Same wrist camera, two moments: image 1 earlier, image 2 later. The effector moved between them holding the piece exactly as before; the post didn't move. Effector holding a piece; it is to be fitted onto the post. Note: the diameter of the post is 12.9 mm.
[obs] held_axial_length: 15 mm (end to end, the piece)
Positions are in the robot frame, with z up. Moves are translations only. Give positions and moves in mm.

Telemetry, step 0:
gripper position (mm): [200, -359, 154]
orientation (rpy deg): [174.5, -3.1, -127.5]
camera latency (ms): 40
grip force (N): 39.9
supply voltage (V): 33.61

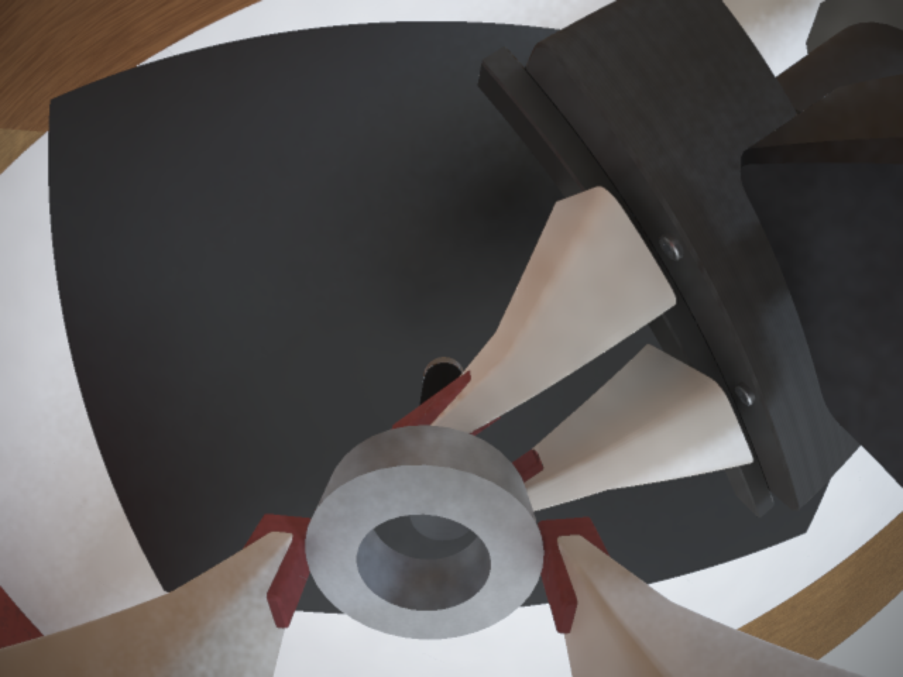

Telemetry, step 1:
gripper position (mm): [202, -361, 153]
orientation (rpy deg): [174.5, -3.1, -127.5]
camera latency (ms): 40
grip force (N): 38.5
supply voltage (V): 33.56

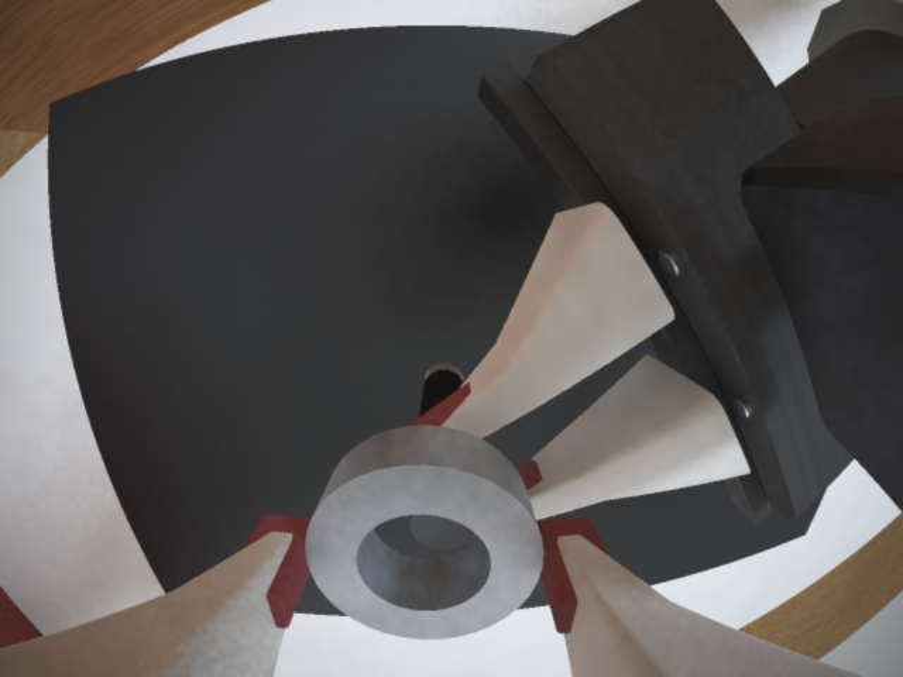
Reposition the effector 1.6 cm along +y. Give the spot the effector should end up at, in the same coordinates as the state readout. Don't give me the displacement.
[202, -345, 153]
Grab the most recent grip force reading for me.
38.5 N
